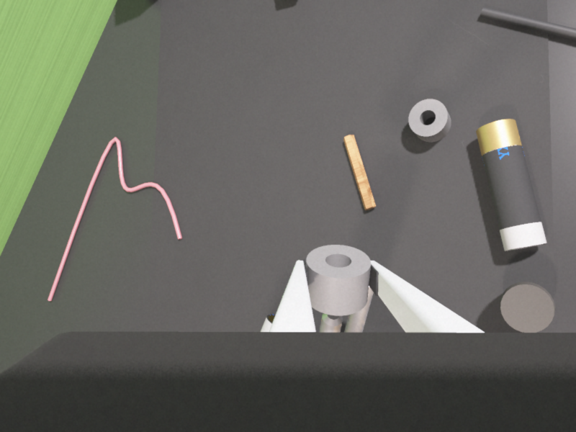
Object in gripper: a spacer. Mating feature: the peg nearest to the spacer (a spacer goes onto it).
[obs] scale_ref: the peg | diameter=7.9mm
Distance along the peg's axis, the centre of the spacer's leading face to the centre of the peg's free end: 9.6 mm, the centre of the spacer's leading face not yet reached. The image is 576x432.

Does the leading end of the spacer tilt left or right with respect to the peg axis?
right

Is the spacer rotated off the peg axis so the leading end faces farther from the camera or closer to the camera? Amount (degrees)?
9° closer
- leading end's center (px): [336, 297]
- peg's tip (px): [333, 314]
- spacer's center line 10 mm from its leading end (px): [337, 273]
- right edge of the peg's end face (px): [338, 316]
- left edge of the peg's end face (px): [327, 313]
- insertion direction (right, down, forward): [-0.09, 0.80, 0.59]
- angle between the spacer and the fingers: 69°
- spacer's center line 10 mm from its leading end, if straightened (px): [340, 277]
